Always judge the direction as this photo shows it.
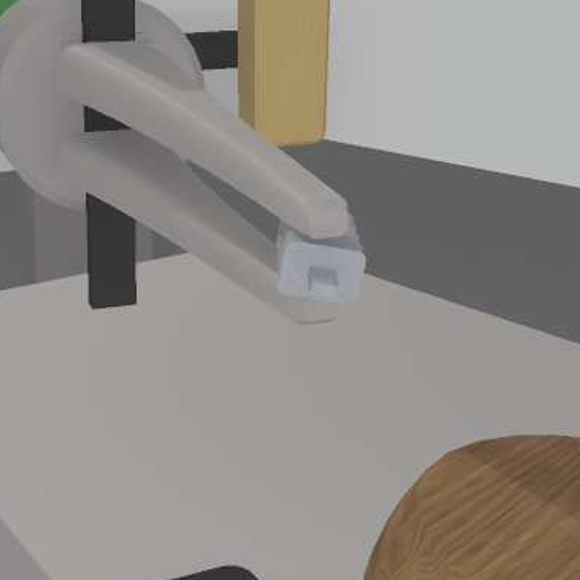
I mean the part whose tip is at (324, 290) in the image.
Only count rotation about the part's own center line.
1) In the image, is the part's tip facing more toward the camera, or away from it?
toward
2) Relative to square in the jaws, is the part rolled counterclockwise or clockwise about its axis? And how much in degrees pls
clockwise, 7 degrees
